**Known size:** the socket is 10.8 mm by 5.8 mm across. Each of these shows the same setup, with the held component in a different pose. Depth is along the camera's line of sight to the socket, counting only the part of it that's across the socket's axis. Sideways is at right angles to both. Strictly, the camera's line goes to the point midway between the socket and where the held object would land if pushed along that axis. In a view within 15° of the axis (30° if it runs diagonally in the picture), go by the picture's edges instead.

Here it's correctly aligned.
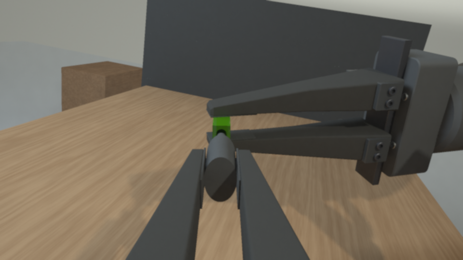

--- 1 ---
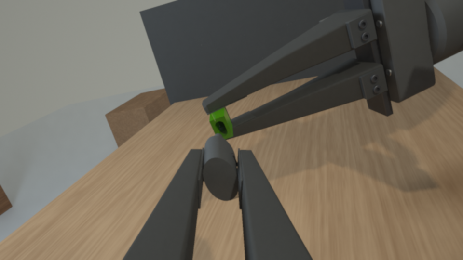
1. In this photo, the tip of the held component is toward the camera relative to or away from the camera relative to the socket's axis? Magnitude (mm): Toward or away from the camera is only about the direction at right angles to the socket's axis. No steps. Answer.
3.2 mm toward
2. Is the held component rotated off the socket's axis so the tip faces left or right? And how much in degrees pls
1.0° left
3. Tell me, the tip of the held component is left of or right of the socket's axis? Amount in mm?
1.0 mm left
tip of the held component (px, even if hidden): (219,141)

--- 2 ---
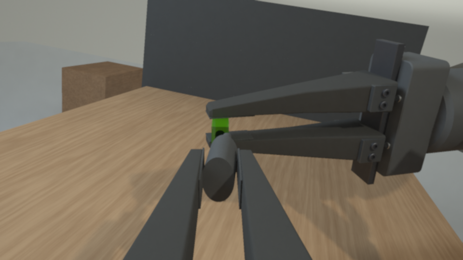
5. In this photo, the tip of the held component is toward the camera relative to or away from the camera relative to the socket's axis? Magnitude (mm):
3.1 mm toward
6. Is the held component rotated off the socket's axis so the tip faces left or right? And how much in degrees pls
5.9° right
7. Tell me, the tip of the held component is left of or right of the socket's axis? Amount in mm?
3.9 mm right
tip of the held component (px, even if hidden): (226,140)

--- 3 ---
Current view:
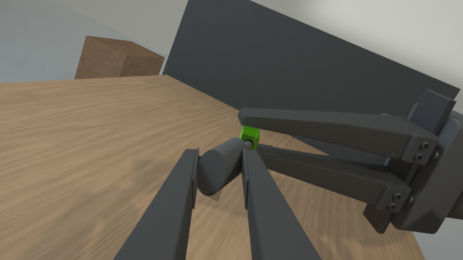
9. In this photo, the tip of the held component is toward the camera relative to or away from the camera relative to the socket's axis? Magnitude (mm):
0.0 mm
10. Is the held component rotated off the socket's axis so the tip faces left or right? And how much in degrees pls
21.7° right
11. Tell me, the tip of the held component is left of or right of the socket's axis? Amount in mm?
0.0 mm
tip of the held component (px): (247,149)

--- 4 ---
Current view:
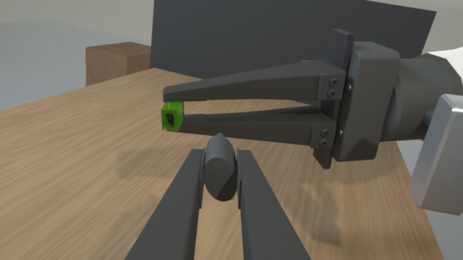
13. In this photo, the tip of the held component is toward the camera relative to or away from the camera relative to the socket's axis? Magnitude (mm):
13.6 mm toward
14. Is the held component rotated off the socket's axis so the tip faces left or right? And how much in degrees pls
3.1° left
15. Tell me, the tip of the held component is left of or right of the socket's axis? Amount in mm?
32.1 mm right
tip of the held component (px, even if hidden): (221,140)

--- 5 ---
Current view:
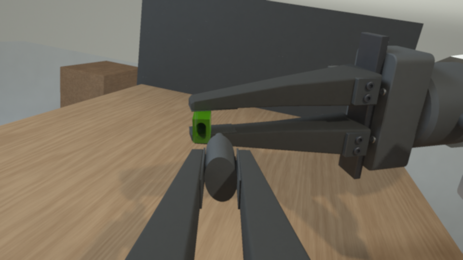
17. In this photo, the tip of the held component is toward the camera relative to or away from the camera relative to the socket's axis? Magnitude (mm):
0.4 mm away
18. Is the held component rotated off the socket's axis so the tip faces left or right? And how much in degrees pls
1.5° left
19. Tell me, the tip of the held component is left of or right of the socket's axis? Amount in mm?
10.8 mm right
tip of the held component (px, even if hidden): (219,140)

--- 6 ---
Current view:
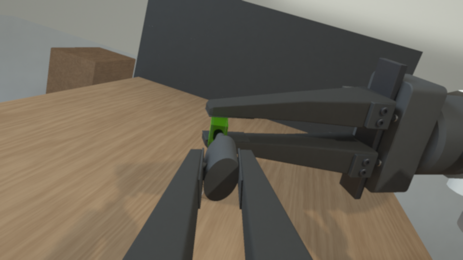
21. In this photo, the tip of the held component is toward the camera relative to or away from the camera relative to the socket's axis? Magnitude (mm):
1.8 mm toward
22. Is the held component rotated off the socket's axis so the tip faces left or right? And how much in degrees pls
2.3° left
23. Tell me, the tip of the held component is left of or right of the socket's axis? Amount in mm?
0.7 mm right
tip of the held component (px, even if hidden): (218,140)

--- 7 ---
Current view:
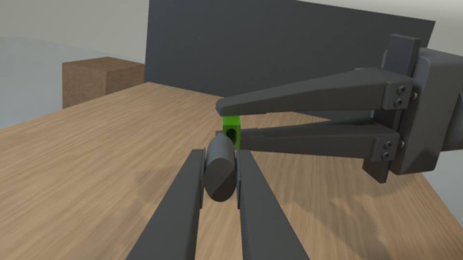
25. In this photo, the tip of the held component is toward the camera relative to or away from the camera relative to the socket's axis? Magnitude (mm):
0.1 mm toward
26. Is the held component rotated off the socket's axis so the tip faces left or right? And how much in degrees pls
0.0°
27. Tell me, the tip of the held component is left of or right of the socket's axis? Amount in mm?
5.6 mm left
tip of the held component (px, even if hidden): (221,140)
